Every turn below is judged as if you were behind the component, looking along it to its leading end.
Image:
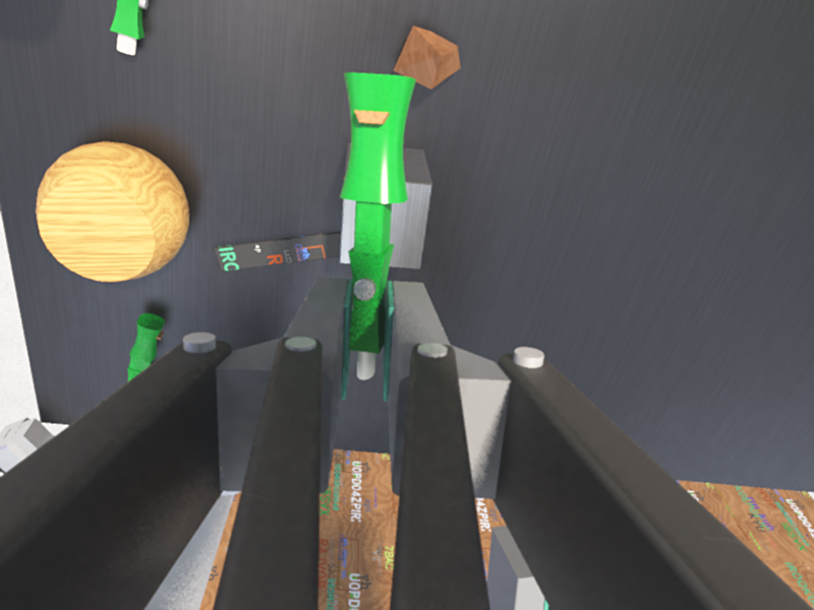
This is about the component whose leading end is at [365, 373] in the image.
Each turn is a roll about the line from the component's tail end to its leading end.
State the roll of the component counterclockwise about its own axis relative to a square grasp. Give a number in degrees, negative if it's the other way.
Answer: -11
